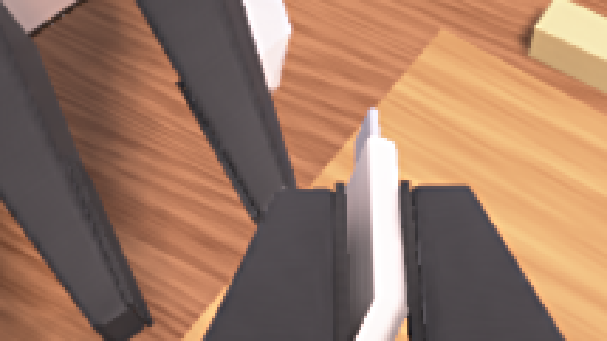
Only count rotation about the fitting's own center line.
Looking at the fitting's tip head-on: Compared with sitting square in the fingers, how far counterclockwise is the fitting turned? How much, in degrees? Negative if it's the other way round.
23
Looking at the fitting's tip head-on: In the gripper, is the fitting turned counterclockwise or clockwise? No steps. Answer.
Counterclockwise
